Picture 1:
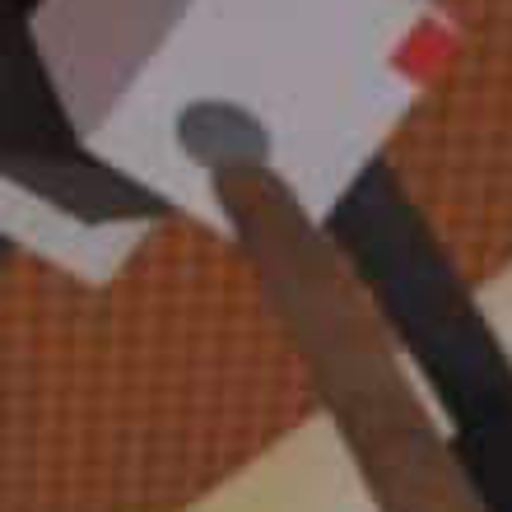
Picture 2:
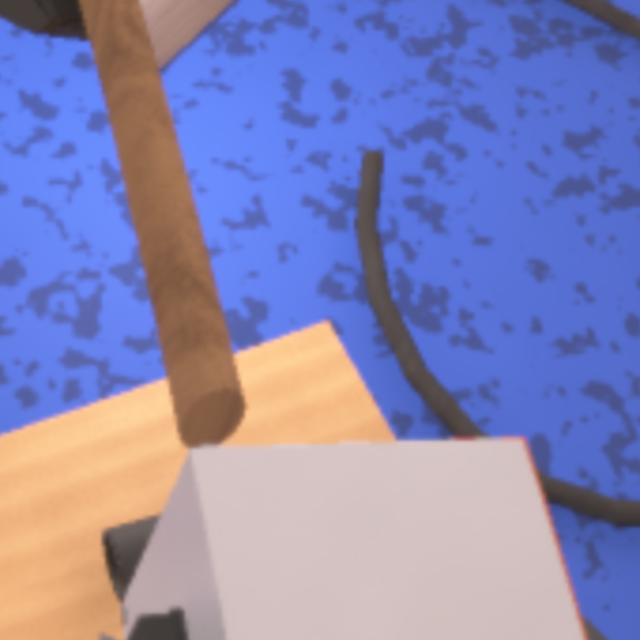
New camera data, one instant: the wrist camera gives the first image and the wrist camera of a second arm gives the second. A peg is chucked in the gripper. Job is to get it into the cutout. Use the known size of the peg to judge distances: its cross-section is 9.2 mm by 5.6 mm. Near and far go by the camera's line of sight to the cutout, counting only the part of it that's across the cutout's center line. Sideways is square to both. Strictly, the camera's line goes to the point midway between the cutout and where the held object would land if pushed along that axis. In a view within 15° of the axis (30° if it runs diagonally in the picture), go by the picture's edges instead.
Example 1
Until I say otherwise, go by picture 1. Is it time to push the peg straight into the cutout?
Yes. It's lined up and straight, so push it straight in.
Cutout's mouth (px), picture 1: (224, 139)
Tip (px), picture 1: (254, 194)
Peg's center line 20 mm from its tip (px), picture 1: (319, 307)
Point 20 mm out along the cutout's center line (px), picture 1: (283, 239)
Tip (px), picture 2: (211, 420)
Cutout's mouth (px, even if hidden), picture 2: (238, 536)
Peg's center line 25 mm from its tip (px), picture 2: (160, 200)
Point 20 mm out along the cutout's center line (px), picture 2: (195, 339)
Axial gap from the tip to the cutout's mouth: 11.6 mm
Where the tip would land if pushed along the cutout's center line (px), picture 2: (237, 538)
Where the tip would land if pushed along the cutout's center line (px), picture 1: (221, 138)
